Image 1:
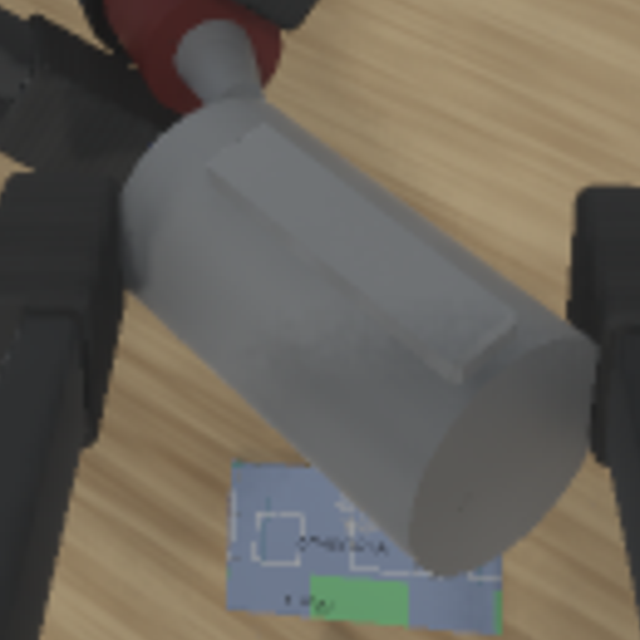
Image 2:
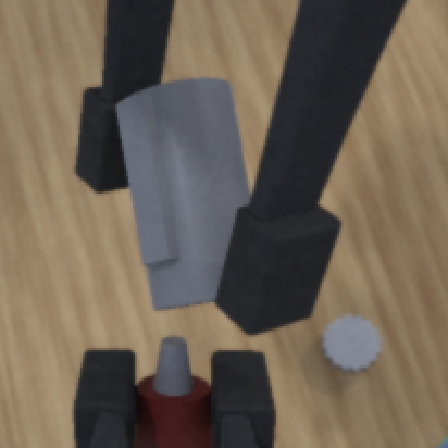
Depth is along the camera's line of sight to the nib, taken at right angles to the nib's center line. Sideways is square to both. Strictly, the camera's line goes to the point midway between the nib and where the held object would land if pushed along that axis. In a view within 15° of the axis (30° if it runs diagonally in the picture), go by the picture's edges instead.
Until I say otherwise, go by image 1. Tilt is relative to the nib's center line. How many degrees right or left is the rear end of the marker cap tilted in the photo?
18.3° right.
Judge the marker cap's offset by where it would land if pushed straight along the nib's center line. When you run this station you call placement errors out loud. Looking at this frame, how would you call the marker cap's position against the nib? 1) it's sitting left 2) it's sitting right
1
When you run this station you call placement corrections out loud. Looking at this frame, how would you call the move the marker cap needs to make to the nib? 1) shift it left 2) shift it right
2
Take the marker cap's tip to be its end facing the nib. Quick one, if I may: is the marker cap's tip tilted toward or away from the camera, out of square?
Toward
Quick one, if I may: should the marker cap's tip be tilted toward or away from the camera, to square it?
Away
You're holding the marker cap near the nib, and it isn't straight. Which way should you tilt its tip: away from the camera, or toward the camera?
away
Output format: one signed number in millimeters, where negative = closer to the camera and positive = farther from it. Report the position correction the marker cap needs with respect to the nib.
-1.2
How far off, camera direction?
1.2 mm too far from the camera.
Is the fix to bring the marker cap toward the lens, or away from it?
Toward the lens, 1.2 mm.
